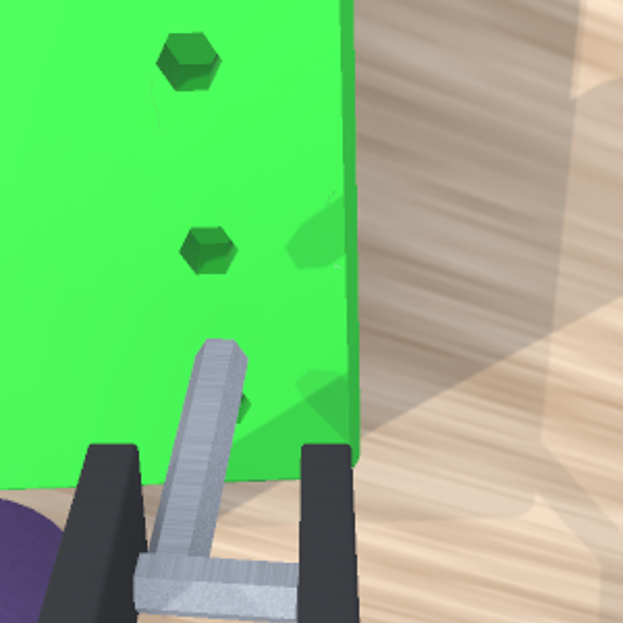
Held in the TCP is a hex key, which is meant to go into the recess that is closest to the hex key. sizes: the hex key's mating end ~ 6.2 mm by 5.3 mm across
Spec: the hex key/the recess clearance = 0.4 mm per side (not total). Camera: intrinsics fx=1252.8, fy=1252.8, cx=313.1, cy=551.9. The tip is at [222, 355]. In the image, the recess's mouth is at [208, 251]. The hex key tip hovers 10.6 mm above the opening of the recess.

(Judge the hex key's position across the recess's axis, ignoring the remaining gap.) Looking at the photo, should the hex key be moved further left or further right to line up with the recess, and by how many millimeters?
Further left, 2.7 mm

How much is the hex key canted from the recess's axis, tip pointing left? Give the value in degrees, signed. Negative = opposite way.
-5

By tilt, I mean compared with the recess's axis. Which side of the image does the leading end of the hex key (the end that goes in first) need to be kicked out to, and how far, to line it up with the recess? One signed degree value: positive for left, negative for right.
5°

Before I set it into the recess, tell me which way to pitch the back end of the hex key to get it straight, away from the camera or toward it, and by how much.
Toward the camera by 6°

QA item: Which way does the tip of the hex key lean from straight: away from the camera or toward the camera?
The tip leans 6° toward the camera.

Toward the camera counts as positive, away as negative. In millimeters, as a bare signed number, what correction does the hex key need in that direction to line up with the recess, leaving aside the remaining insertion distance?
7.2

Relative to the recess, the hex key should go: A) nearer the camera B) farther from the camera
A
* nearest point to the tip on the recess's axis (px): [203, 298]
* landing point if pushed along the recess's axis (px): [226, 306]
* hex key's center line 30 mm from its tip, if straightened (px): [208, 527]
